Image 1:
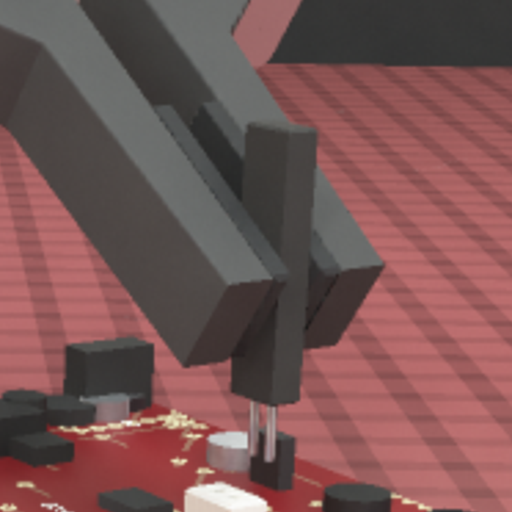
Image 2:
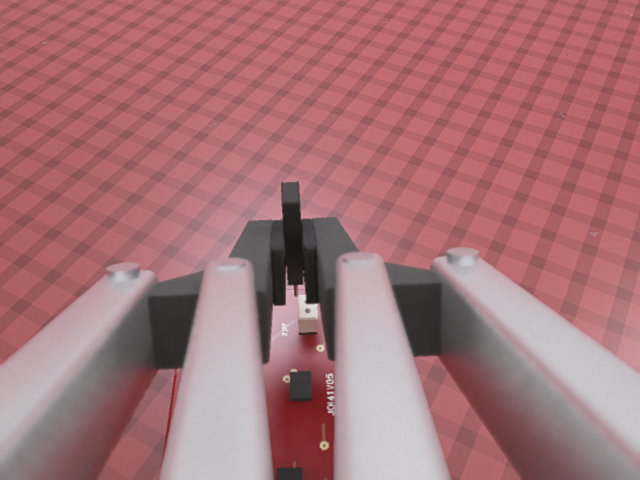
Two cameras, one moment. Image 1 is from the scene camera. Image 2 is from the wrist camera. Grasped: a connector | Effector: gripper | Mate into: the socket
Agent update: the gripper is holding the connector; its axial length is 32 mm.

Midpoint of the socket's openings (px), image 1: (226, 493)
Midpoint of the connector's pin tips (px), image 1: (260, 457)
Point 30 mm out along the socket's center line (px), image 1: (243, 181)
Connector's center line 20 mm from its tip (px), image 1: (274, 249)
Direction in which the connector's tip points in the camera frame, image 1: [-0.03, 0.95, 0.31]
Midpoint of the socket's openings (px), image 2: (307, 306)
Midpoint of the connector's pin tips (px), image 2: (296, 290)
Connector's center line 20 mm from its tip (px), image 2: (292, 232)
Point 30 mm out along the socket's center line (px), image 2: (305, 217)
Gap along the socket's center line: 3.7 mm
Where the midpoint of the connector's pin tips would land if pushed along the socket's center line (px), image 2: (296, 300)
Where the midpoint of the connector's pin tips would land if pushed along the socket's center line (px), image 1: (258, 494)
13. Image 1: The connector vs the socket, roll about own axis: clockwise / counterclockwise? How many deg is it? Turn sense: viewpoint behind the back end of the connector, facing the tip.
2 deg counterclockwise
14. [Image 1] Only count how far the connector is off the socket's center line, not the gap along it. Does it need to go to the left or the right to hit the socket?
left
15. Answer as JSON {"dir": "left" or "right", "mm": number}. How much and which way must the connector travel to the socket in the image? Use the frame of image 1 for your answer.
{"dir": "left", "mm": 3.1}
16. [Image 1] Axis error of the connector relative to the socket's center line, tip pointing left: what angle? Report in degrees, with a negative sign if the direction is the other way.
0
